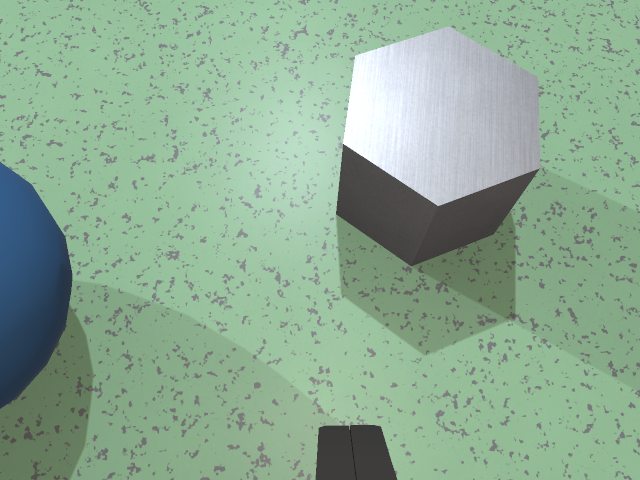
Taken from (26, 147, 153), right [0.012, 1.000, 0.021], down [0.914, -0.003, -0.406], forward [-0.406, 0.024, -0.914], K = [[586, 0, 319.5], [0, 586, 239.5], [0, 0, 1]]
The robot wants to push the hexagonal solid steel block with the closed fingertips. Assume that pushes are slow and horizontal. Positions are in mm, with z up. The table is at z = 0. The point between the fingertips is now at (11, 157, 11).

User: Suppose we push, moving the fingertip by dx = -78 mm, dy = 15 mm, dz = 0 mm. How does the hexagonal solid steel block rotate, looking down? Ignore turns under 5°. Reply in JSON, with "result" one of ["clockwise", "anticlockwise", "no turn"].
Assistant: {"result": "clockwise"}
